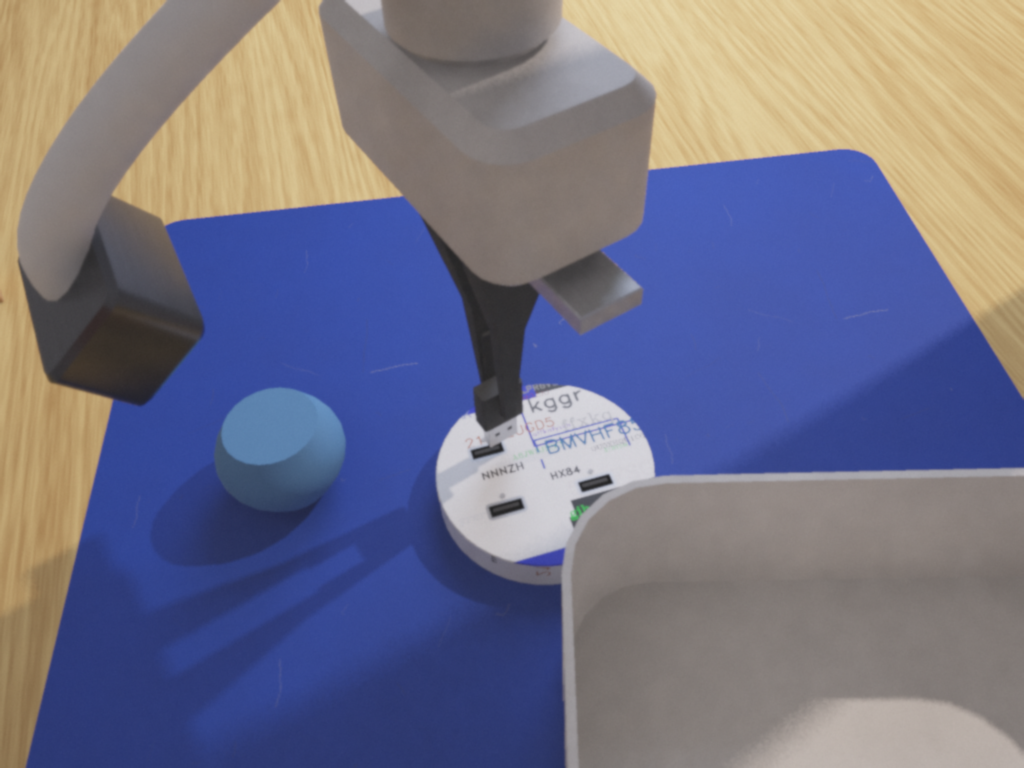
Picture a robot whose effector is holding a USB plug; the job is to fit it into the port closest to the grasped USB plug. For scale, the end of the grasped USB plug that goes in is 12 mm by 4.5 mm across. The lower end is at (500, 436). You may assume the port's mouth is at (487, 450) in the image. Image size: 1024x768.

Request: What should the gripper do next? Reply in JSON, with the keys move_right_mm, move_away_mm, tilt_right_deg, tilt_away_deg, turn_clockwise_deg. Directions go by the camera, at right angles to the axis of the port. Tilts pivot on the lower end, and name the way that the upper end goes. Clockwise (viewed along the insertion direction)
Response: {"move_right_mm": -5.6, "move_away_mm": -0.6, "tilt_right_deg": -1, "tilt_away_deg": 0, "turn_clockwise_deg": 17}
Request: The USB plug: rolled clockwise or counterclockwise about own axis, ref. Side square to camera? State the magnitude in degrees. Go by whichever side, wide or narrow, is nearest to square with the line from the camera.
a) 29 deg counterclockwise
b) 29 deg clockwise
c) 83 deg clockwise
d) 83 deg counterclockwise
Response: a
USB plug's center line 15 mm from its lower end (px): (499, 411)
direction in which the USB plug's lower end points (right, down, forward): [0.03, 0.64, 0.77]
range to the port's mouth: 32.8 cm
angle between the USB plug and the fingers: 0 deg
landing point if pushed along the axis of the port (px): (502, 447)
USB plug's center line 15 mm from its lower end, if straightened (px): (498, 411)
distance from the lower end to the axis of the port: 6 mm
